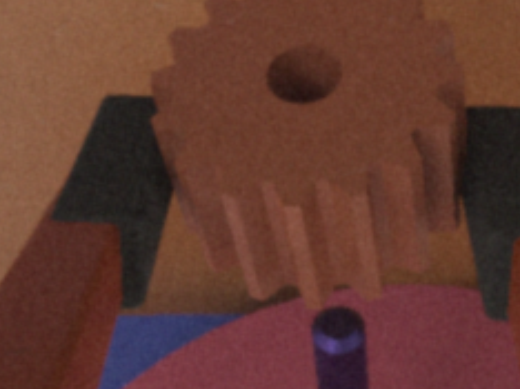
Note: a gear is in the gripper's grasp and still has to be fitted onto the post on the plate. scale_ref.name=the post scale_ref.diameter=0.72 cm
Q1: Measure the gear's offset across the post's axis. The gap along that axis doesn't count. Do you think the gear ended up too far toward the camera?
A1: Yes
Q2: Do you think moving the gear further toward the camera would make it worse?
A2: Yes
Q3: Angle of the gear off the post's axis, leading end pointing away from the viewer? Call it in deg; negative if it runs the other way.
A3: +3
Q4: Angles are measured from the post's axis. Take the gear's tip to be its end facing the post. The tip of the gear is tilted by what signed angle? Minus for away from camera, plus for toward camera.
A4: -3°
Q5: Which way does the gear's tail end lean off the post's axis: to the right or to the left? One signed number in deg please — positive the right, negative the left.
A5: -3
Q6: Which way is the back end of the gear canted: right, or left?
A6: It's canted left.
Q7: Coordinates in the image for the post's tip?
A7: (337, 323)
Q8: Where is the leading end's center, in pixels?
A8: (324, 180)
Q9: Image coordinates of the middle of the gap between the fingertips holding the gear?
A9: (318, 138)
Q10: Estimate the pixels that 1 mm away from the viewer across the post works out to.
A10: 6.7
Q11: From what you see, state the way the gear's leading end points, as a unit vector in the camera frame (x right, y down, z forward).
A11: [0.12, 0.71, 0.69]
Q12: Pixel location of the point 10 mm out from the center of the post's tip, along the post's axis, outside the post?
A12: (334, 278)
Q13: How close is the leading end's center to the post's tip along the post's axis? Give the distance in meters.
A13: 0.030 m
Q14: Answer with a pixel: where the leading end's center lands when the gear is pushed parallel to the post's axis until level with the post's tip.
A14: (336, 328)
